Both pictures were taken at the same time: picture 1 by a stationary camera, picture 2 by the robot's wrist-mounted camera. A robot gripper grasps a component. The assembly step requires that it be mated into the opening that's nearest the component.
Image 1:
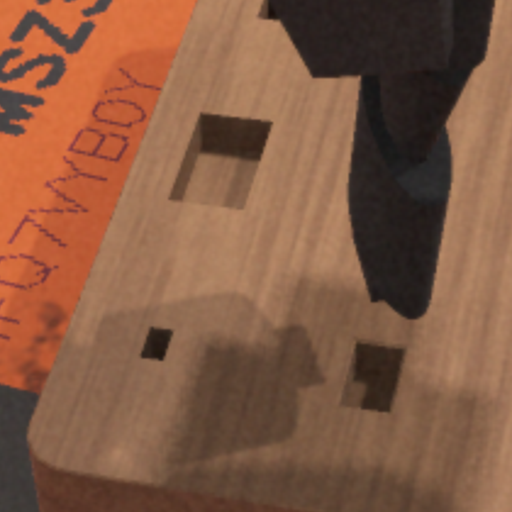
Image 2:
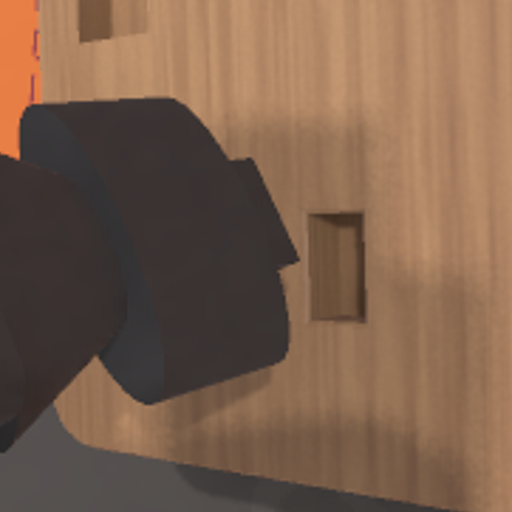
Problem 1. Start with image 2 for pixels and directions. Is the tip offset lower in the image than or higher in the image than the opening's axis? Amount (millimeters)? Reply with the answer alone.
5.9 mm higher
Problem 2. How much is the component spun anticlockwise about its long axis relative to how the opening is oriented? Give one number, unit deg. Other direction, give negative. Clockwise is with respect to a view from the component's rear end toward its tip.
23
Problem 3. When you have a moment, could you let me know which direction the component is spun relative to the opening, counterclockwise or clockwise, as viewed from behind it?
Counterclockwise
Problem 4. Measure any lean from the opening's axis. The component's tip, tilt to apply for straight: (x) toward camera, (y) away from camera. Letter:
x
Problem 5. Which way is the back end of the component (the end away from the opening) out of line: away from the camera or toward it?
Toward it
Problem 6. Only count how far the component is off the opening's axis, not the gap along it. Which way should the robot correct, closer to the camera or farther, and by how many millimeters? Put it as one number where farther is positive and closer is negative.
+0.8 mm
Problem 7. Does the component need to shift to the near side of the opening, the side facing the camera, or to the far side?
far
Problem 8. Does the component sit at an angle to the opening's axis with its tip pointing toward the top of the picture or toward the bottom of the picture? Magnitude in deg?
3° up
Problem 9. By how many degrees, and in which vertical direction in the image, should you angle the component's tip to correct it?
3° down
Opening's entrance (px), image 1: x=372, y=375
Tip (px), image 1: x=384, y=268
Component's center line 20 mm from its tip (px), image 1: x=399, y=165
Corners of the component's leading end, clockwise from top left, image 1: x=353, y=241, x=397, y=236, x=416, y=297, x=371, y=302
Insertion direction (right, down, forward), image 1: [0.05, 0.66, 0.75]
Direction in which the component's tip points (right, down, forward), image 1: [-0.02, 0.61, 0.79]
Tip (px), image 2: x=252, y=221
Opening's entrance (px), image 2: x=334, y=267
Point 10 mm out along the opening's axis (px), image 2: x=280, y=273
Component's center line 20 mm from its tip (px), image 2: x=140, y=241
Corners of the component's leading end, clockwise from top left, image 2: x=208, y=185, x=254, y=160, x=299, y=258, x=251, y=280
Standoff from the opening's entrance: 15.1 mm
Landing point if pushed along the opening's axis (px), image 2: x=335, y=215
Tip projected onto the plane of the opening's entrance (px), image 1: x=382, y=345
